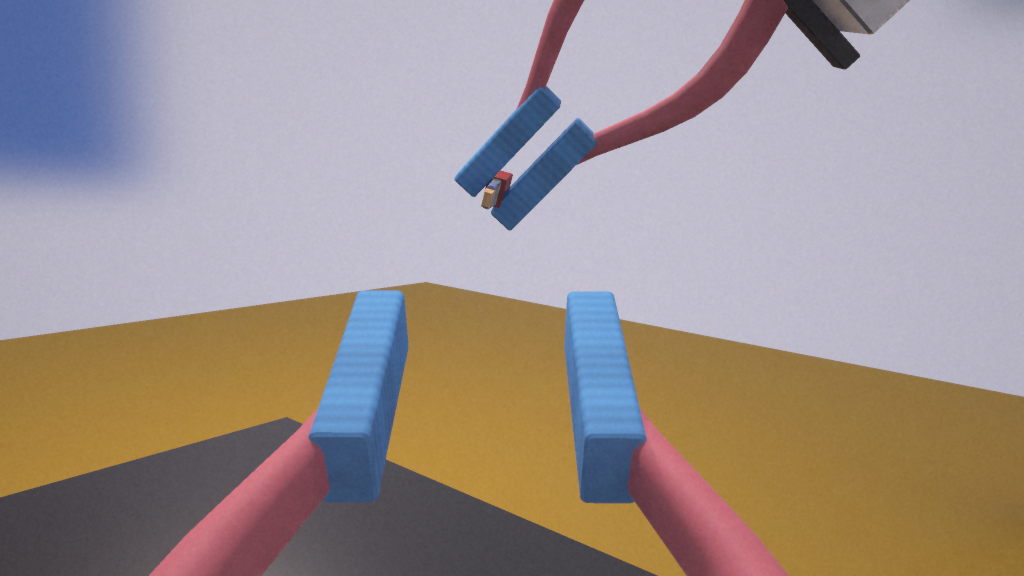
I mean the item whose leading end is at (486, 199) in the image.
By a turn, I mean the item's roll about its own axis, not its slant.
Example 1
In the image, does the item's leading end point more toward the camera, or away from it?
toward
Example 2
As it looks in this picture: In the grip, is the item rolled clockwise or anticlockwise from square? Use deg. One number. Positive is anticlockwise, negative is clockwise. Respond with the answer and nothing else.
28.7
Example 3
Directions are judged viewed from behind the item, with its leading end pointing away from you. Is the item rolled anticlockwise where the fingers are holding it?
no
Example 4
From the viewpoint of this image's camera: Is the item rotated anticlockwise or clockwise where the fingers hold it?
anticlockwise
